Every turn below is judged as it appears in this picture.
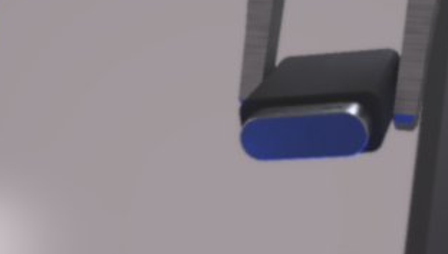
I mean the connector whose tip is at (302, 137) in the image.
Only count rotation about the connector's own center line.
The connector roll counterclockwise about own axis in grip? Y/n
Yes

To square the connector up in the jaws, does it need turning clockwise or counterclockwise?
Clockwise
